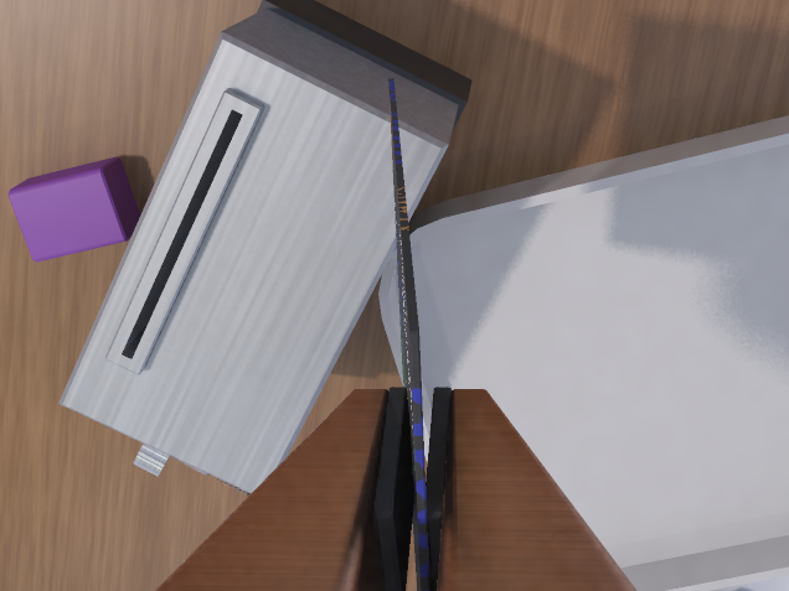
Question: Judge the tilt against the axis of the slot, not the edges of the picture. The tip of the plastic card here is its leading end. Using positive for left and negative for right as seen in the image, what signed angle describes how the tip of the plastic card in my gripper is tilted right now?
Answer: 8°
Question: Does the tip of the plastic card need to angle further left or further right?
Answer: Further right
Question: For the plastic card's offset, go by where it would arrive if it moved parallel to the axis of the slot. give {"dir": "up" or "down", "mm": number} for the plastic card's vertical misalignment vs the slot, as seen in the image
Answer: {"dir": "up", "mm": 6.9}
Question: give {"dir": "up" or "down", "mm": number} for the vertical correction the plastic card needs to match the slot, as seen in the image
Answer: {"dir": "down", "mm": 6.9}
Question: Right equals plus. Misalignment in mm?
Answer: 42.7 mm
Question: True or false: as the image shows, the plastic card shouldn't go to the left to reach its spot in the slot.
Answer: False
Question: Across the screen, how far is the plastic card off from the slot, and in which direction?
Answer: 42.7 mm to the right
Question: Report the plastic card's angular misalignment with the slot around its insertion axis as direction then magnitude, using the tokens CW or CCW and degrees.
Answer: CCW 28
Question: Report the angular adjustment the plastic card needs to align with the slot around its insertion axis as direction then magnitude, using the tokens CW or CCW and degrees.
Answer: CW 28
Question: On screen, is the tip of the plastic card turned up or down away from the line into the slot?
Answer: up
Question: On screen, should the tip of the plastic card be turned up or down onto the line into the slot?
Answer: down
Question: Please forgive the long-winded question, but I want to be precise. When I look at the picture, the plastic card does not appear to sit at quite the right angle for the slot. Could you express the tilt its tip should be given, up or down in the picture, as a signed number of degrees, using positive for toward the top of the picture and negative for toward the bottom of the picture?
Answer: -5°
